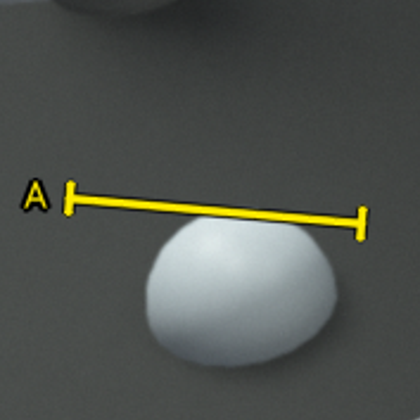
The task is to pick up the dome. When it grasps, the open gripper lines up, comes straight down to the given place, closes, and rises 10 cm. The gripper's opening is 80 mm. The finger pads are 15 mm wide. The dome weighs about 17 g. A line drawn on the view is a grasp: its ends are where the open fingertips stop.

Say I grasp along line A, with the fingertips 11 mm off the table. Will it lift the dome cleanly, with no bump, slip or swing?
No
